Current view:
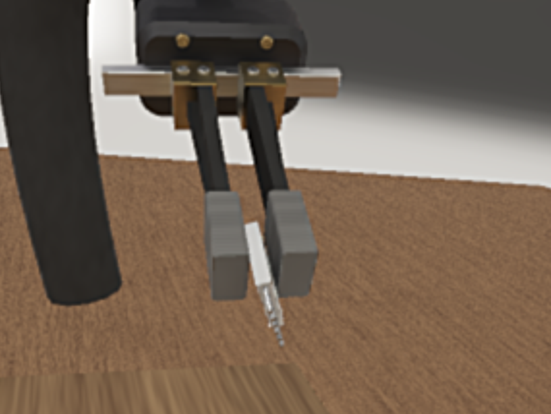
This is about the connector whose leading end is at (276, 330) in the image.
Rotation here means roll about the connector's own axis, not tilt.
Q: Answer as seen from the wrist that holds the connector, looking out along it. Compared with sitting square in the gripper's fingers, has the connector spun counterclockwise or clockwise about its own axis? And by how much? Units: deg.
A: clockwise, 17°
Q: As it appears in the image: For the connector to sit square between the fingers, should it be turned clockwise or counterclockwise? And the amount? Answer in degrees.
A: clockwise, 17°
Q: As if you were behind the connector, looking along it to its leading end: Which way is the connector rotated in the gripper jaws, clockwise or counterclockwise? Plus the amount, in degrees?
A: clockwise, 17°
